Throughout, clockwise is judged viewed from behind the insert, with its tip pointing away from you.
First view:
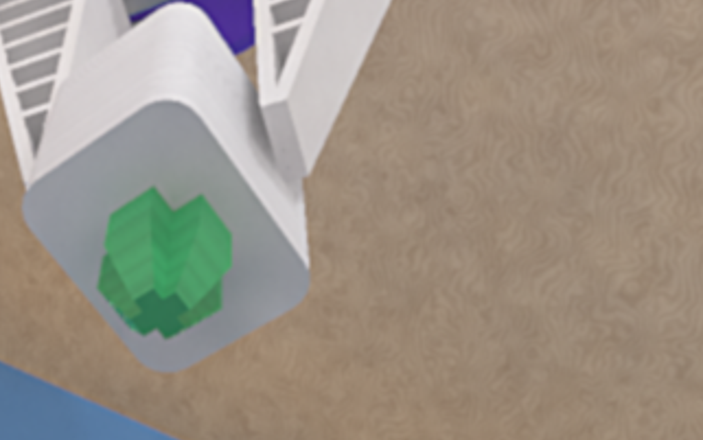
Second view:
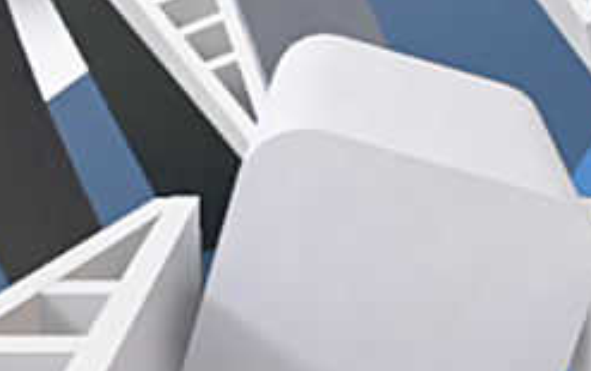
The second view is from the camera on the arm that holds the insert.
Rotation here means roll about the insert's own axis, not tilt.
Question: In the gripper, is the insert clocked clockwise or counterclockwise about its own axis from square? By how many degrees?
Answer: Clockwise, 17 deg

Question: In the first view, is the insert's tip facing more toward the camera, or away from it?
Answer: Toward
